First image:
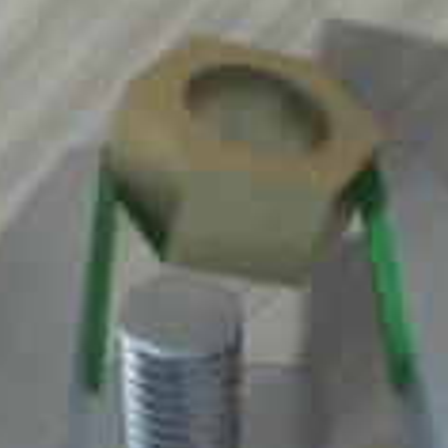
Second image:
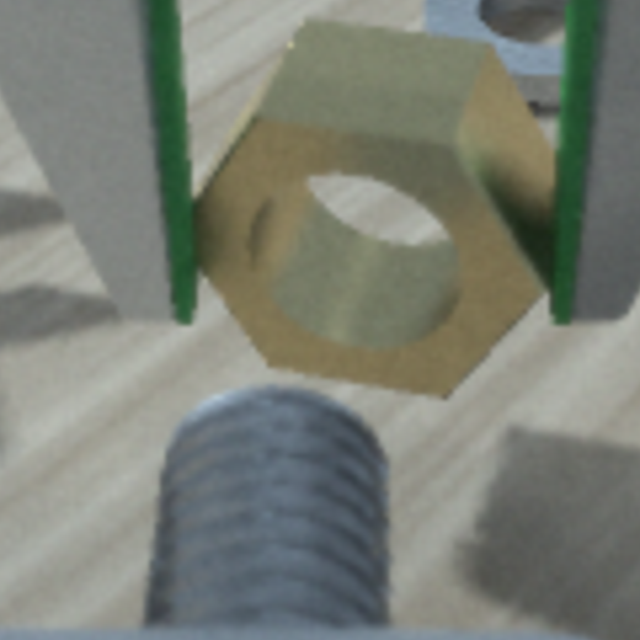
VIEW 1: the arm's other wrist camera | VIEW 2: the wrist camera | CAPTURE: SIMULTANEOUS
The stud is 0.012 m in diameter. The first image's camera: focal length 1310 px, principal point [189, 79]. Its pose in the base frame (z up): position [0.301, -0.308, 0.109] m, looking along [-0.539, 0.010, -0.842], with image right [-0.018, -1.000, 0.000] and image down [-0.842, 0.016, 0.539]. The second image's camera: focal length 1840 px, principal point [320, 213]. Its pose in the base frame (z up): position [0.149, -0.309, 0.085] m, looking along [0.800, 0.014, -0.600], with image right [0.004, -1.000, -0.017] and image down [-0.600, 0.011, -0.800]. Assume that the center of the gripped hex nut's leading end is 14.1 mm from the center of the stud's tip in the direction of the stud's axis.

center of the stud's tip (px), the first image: [180, 310]
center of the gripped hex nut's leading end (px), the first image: [225, 203]
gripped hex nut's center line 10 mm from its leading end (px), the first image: [257, 111]
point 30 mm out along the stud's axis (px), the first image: [179, 32]
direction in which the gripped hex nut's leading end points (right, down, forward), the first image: [-0.25, 0.81, 0.54]
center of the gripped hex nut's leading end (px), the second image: [354, 264]
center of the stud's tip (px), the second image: [276, 463]
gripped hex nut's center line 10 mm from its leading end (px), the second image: [395, 164]
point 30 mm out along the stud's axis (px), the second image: [295, 136]
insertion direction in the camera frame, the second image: [-0.02, 0.60, -0.80]
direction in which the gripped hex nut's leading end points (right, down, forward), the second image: [-0.27, 0.59, -0.76]
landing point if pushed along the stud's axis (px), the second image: [352, 435]
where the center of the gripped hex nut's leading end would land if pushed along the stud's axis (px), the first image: [223, 325]
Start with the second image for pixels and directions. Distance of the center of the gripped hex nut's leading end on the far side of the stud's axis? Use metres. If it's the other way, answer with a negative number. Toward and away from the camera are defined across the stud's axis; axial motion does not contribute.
-0.0022
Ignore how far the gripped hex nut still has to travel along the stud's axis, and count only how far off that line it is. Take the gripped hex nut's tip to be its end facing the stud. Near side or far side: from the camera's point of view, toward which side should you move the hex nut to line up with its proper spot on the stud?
Far side
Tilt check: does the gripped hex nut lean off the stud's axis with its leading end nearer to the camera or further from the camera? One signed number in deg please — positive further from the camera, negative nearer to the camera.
1.6
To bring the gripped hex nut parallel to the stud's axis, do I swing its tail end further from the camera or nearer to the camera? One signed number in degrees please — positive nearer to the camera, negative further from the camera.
-1.6
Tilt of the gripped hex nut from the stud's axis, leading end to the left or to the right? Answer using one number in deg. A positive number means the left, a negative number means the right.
14.2
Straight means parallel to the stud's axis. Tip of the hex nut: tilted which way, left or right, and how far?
14.2° to the left
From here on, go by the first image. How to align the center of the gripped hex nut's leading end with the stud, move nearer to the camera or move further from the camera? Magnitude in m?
further, 0.0020 m
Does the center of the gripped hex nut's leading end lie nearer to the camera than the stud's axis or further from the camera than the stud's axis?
nearer
